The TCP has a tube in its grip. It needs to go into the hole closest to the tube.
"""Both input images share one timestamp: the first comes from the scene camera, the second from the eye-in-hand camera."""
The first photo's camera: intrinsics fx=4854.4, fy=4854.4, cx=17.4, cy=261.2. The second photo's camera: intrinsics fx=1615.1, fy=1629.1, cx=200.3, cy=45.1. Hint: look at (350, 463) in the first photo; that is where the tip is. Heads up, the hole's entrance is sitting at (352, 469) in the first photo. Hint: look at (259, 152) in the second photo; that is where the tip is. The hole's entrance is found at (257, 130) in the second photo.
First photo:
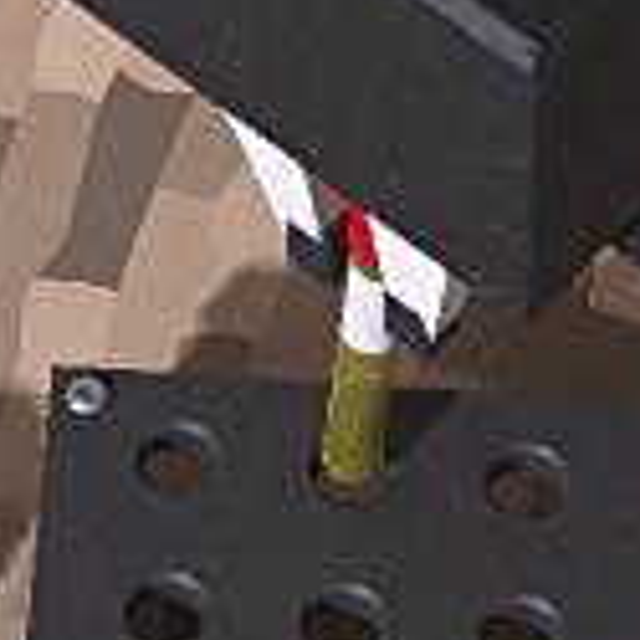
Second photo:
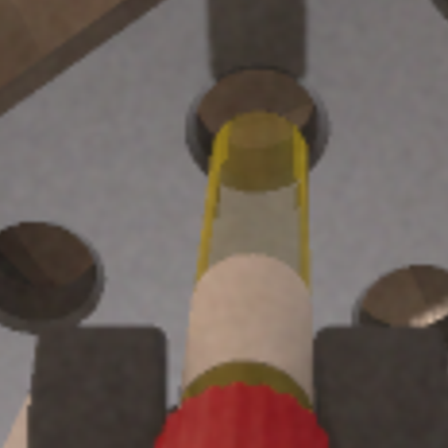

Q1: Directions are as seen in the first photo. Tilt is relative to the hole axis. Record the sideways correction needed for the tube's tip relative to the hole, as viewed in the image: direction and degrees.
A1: Right, 3°

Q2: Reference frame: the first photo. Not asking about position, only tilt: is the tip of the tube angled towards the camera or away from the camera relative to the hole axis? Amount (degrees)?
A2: 9° towards
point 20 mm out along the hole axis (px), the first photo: (358, 396)
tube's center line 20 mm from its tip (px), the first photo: (364, 373)
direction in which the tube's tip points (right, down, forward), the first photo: [-0.05, 0.67, 0.74]
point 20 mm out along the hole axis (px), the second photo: (265, 260)
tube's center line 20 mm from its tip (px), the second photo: (254, 252)
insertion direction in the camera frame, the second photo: [0.00, -0.44, 0.90]
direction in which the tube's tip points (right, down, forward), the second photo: [0.05, -0.30, 0.95]
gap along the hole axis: 3 mm
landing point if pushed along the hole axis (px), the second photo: (258, 136)
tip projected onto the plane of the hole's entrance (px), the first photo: (350, 473)
